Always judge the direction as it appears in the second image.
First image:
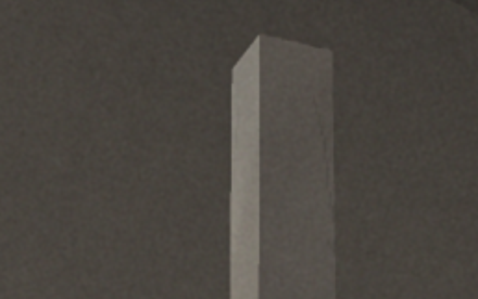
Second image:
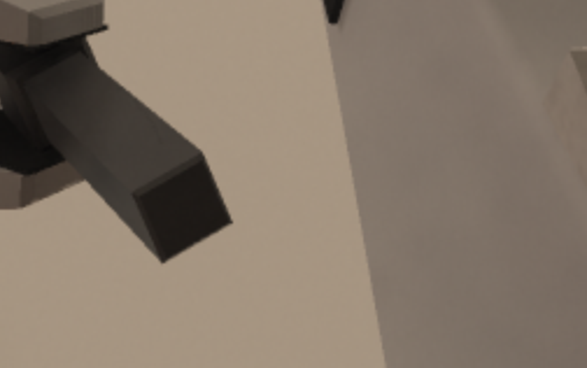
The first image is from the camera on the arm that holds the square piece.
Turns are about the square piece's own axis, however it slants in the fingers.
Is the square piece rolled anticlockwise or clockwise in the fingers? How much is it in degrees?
Anticlockwise, 26.6 deg
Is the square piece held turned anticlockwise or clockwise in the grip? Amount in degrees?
Anticlockwise, 26.6 deg
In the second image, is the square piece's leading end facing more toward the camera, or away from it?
Toward
